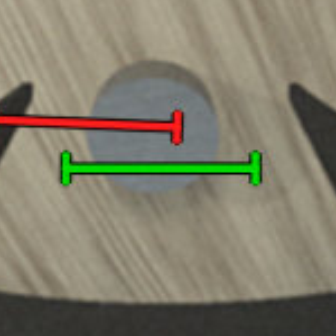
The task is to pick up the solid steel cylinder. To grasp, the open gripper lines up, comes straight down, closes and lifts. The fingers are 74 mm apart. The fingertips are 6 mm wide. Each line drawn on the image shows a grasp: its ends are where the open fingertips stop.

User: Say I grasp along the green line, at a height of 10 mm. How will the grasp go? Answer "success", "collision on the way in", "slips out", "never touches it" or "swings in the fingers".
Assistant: slips out
